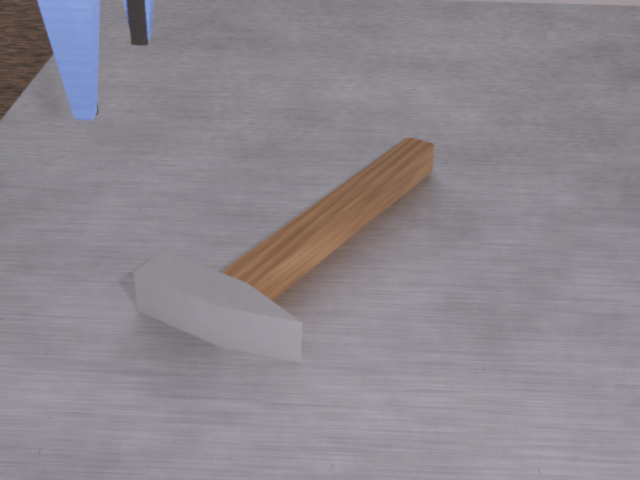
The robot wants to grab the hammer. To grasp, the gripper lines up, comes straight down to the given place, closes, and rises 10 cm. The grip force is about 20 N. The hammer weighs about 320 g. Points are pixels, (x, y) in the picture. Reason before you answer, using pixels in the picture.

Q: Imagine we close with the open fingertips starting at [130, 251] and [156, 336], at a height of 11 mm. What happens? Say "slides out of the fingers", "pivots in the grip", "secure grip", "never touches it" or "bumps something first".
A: Way in: clear.
The fingers overlap it by 11 mm from their tips.
They meet a corner or a slope.
That's too steep for friction to hold.
Answer: slides out of the fingers
